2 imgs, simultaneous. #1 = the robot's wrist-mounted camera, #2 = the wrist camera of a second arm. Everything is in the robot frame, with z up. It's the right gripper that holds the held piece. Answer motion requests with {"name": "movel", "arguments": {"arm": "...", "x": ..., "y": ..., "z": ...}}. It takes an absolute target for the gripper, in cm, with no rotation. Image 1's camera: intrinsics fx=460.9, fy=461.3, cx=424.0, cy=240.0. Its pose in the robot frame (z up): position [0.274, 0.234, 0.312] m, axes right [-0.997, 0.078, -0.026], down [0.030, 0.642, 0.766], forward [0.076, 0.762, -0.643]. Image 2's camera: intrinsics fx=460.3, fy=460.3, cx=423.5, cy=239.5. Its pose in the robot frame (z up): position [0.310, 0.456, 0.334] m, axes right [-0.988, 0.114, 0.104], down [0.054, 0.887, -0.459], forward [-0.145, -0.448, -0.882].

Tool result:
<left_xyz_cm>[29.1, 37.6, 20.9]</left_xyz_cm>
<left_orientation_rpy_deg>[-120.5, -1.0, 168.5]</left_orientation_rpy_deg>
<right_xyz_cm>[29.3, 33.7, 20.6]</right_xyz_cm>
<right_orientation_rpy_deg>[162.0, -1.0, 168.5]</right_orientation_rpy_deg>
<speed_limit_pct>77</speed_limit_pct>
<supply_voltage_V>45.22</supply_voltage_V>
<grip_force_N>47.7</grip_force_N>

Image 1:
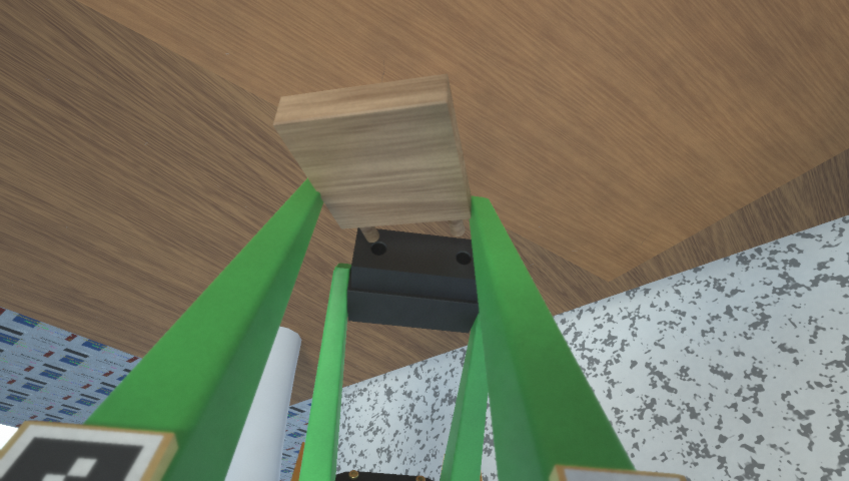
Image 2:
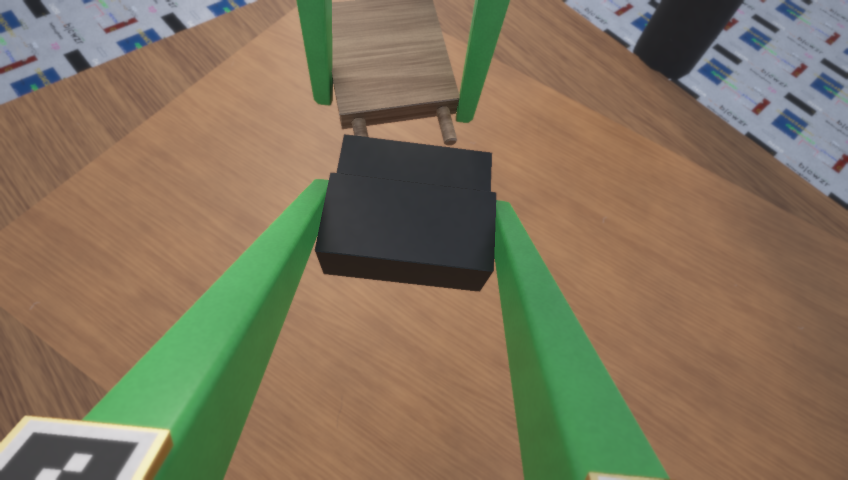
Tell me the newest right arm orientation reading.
[162.0, -1.0, 168.5]
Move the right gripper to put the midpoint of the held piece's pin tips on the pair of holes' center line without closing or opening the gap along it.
{"name": "movel", "arguments": {"arm": "right", "x": 29.0, "y": 33.8, "z": 21.0}}
